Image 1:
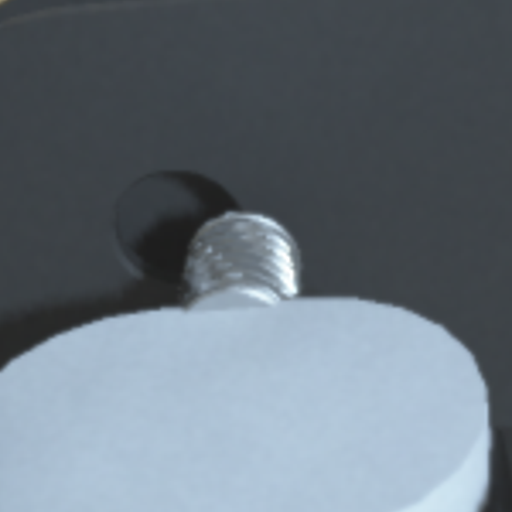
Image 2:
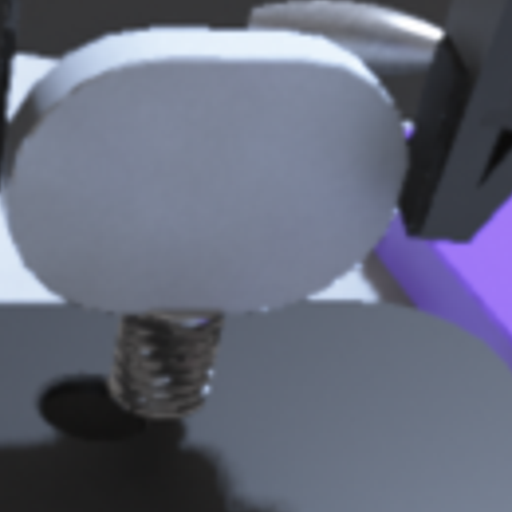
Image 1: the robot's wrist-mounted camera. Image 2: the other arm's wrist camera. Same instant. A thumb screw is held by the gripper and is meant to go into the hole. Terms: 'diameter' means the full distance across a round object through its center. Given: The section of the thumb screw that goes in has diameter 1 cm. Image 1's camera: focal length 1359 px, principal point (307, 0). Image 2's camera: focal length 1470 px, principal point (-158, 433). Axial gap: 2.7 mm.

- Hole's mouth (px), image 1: (177, 231)
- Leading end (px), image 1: (244, 260)
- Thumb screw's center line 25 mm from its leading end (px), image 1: (222, 456)
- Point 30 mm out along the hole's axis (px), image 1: (130, 463)
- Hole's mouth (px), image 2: (92, 406)
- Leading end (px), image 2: (156, 394)
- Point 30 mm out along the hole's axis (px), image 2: (139, 136)
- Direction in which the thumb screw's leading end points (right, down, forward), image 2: [-0.04, 0.80, 0.60]
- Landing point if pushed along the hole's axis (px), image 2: (151, 415)
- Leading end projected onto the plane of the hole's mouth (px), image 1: (245, 243)
